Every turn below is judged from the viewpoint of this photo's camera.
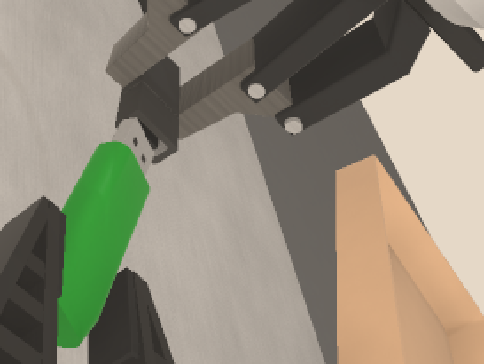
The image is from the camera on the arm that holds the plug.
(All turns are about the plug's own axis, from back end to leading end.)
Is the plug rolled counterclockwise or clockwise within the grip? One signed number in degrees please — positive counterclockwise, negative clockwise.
-15
